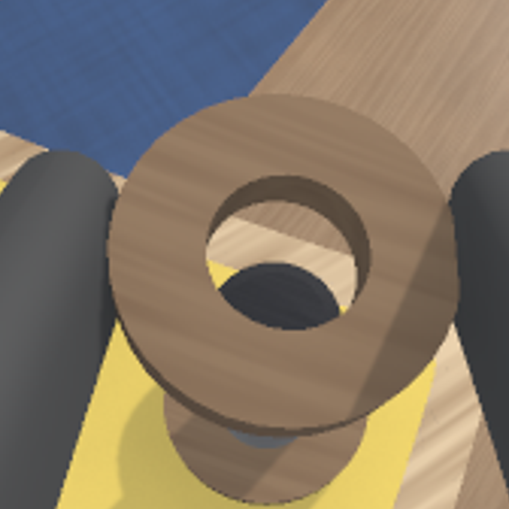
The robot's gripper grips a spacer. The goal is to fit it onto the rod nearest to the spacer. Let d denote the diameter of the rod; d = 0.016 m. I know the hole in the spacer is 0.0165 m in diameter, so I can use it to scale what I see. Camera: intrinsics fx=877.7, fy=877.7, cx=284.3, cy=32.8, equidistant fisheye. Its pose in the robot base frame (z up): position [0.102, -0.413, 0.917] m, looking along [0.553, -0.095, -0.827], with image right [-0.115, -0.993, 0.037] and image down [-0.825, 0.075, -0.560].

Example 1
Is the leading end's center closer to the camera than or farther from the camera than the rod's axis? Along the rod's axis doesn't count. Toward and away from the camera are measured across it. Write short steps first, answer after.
Leading end at (280, 272), rod at (274, 321)
Gap along the axis ≈ 9.5 mm
Pushed straight on, it lands at (277, 298)
Its miss has a component of 23.2 px farther from the camera
Scale that way ≈ 8.22 px/mm
Offset = 23.2 / 8.22 = 2.8 mm
Final answer: Farther
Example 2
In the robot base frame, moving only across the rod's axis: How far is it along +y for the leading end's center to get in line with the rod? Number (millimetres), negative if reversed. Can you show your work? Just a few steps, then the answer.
Move right ≈ 0.0 mm, along [-0.21, -0.98, 0.00]
Move farther from the camera ≈ -2.8 mm, along [0.98, -0.21, 0.00]
y: 0.0 × -0.98 + -2.8 × -0.21 = 0.6 mm
Final answer: 0.6
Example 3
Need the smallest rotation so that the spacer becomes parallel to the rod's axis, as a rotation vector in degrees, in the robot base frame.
[-6, 1, 0]
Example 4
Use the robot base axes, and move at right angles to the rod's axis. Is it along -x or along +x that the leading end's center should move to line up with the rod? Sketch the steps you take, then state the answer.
Move right ≈ 0.0 mm, along [-0.21, -0.98, 0.00]
Move farther from the camera ≈ -2.8 mm, along [0.98, -0.21, 0.00]
x: 0.0 × -0.21 + -2.8 × 0.98 = -2.7 mm
Final answer: -x
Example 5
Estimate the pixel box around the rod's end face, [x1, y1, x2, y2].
[222, 272, 326, 371]
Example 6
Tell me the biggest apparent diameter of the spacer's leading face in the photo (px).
332 px
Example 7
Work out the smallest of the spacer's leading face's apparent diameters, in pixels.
309 px
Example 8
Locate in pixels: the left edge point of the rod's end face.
(223, 315)
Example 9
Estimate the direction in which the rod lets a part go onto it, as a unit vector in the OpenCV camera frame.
[-0.04, 0.56, 0.83]
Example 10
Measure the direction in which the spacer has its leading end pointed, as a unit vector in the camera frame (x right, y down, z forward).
[-0.13, 0.55, 0.82]
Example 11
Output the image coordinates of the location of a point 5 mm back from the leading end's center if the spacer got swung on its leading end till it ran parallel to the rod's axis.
(281, 256)
